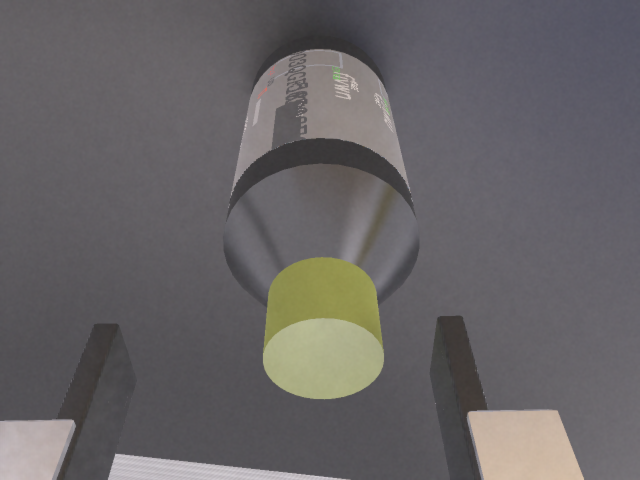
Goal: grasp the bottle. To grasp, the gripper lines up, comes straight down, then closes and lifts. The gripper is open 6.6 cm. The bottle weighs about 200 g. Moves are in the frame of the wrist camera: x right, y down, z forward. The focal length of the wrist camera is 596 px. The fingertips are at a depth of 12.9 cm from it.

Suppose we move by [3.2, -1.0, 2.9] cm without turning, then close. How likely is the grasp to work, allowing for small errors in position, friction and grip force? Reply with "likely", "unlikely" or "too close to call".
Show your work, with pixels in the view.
Open fingertips: [283, 294] and [532, 288]
Their height above the table: 11.4 cm
Way in: a finger hits the bottle at [263, 360].
Answer: unlikely

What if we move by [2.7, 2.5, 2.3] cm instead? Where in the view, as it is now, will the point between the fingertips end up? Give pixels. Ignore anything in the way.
[392, 430]

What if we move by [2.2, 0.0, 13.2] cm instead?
[350, 294]

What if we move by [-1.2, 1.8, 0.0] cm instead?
[227, 432]

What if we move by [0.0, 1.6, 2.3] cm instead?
[286, 395]
